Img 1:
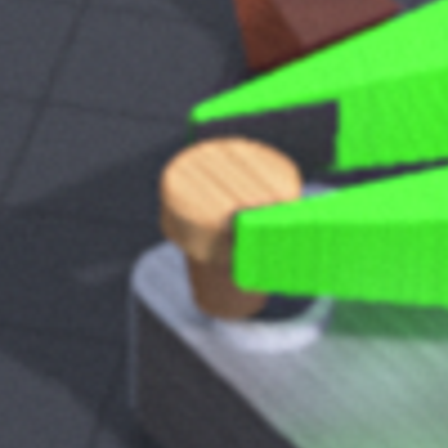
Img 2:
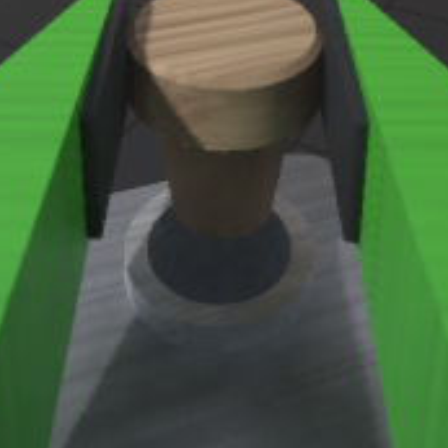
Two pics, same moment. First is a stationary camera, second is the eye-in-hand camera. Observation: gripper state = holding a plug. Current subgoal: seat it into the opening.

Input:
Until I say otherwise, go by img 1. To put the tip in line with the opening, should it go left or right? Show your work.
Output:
Tip at [228, 295], opening at [268, 290]
Gap along the axis ≈ 0.2 mm
Pushed straight in, it lands at [228, 295]
Its miss has a component of 39.5 px left
Scale that way ≈ 5.34 px/mm
Offset = 39.5 / 5.34 = 7.4 mm
So: right

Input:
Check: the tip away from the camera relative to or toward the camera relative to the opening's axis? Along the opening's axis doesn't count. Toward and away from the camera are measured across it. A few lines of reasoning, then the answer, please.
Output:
Img 1: tip at [228, 295], opening at [268, 290]
Img 2: tip at [222, 200], opening at [219, 243]
Let g be the gap along the axis, d the offset away from img 1's camera, and s the offset to the right in img 1
s ≈ -7.4 mm
In img 1 it looks -1.1 mm out along the axis: 0.75 g + 0.66 d = -1.1
In img 2 it looks 0.4 mm across the axis (right is positive): 0.96 d - 0.29 s = 0.4
Solving: g = 0.1 mm, d = -1.8 mm
So: toward

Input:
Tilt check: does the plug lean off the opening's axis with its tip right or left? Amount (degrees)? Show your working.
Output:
Tip at [228, 295]
20 mm back along its center line: [230, 213]
If it were straight, that would be at [230, 213]
The difference has a component of 0.1 px left
At about 5.46 px/mm, that's 0.1 / 5.46 = 0.0 mm
Its tail end leans asin(0.0 / 20) = 0° that way
So: 0 deg
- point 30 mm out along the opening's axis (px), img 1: [272, 166]
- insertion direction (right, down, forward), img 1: [-0.07, 0.77, 0.63]
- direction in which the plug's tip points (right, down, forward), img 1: [-0.07, 0.78, 0.63]
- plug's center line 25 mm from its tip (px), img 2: [224, 43]
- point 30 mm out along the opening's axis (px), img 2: [220, 42]
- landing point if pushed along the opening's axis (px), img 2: [222, 201]

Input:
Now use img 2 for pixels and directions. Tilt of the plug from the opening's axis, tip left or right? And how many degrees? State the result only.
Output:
0 deg
